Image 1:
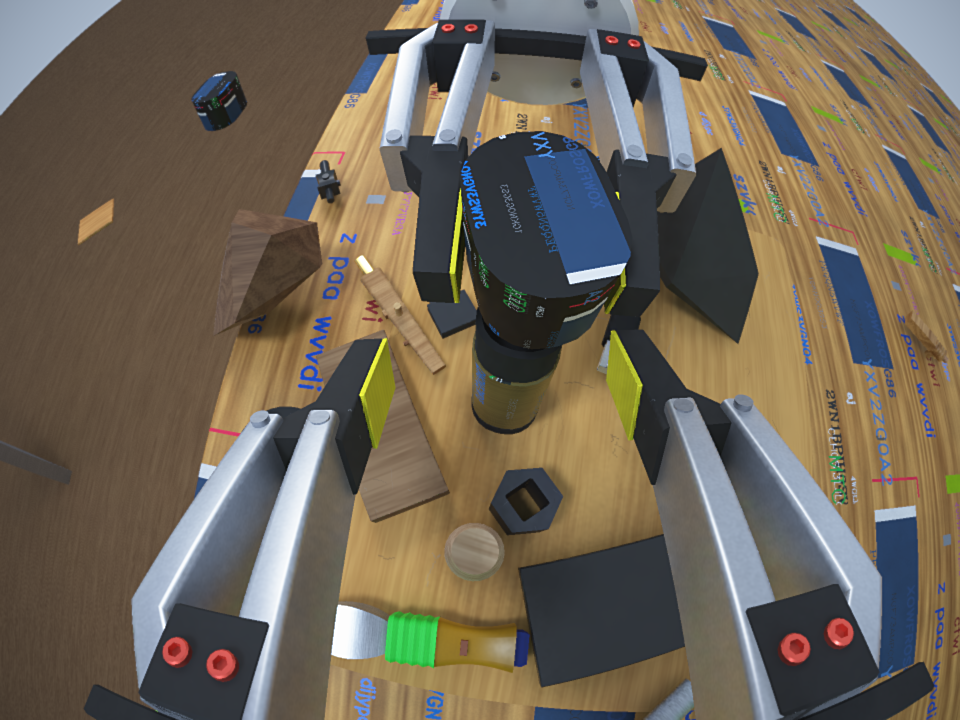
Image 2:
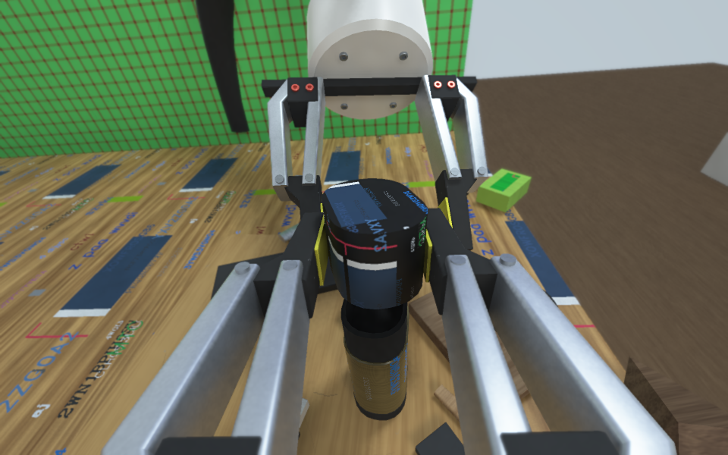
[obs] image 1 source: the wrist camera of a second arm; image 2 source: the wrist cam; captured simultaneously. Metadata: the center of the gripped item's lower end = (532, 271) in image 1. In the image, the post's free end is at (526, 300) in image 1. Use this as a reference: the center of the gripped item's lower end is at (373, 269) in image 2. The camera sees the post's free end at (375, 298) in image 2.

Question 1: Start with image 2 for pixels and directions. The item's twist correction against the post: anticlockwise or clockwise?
The twist correction is clockwise.
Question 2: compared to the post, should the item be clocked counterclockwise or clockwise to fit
clockwise
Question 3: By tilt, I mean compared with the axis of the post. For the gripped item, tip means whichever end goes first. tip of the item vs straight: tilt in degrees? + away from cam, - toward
-7.1°
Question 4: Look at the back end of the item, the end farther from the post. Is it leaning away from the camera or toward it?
Away
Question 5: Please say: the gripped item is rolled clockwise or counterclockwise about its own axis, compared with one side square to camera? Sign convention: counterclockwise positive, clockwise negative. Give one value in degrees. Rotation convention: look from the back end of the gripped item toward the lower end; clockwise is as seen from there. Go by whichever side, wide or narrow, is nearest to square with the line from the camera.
+17.2
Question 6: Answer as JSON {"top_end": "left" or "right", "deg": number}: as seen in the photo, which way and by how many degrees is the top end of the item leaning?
{"top_end": "right", "deg": 1.7}
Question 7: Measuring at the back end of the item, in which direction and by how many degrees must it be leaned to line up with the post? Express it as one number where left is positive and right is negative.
+1.7°
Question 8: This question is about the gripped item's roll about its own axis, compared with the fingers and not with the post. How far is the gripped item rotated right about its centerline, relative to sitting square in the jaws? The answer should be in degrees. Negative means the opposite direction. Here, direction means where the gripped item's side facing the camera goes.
+17.1
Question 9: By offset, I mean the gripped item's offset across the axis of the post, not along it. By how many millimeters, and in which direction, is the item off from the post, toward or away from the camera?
1.2 mm away from the camera
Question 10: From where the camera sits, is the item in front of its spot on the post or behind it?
behind
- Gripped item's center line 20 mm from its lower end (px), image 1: (539, 233)
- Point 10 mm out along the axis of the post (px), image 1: (530, 283)
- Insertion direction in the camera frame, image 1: [-0.03, 0.41, 0.91]
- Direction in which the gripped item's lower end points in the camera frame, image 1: [0.00, 0.30, 0.96]
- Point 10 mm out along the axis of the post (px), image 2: (374, 283)
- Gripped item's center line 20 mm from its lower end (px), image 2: (372, 229)
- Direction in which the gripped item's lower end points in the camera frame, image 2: [0.04, 0.86, 0.51]
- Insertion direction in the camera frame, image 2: [0.07, 0.79, 0.61]
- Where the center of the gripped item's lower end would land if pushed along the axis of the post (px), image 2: (375, 296)
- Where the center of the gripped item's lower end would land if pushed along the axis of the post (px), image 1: (525, 303)
